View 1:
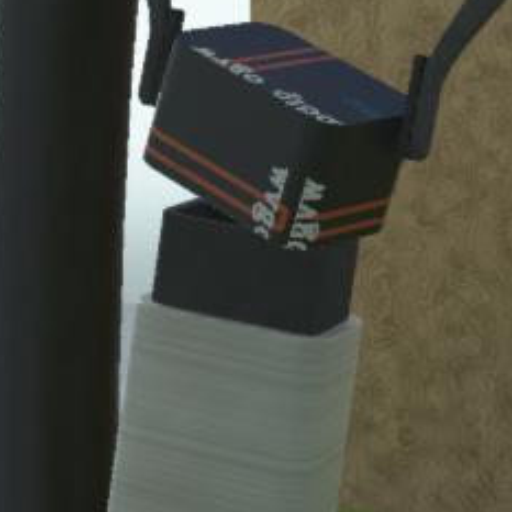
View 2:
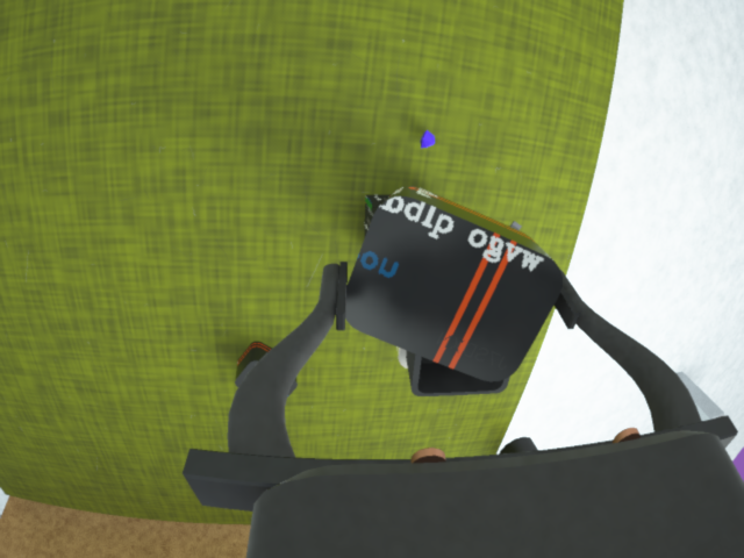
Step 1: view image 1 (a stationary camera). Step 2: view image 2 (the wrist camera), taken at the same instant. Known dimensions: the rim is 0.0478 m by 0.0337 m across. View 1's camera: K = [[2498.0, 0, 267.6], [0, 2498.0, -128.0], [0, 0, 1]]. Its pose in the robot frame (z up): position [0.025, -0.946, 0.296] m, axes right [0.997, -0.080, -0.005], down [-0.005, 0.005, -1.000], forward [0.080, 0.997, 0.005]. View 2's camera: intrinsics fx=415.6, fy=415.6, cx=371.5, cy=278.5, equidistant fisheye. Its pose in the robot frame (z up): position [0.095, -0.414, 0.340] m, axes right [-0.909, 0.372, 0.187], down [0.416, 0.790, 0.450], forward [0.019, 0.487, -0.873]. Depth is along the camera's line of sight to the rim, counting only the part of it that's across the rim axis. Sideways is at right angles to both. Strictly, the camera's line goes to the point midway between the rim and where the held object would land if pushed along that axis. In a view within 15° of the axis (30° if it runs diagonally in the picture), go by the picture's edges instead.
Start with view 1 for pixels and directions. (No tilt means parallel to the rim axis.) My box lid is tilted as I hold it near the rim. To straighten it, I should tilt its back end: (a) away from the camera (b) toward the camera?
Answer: a
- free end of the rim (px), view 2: (464, 368)
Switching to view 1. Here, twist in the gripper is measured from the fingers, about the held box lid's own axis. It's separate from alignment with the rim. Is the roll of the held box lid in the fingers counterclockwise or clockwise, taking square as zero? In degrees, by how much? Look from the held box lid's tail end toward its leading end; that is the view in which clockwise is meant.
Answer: 19° clockwise
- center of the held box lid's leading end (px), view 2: (449, 263)
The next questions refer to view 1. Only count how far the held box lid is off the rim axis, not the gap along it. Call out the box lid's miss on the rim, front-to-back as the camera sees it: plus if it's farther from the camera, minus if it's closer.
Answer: -63.8 mm
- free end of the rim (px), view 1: (262, 219)
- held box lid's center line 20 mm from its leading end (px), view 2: (450, 281)
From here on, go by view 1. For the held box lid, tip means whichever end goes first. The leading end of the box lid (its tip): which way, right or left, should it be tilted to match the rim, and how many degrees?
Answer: Right, 8°
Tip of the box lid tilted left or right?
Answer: Left
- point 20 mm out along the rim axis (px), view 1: (272, 146)
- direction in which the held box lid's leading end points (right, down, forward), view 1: [-0.26, 0.93, 0.26]
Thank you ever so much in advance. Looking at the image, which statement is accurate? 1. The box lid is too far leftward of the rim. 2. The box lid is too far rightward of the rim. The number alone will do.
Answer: 1
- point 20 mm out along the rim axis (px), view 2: (475, 398)
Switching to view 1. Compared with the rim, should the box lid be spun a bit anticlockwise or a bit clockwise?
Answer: anticlockwise
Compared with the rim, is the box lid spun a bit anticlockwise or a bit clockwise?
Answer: clockwise
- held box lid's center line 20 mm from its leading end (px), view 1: (283, 118)
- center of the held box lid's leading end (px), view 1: (261, 192)
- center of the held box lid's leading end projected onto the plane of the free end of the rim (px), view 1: (251, 266)
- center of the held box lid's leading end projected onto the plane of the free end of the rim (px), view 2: (439, 243)
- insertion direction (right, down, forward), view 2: [-0.04, -0.45, 0.89]
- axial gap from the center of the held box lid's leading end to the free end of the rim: 18.3 mm
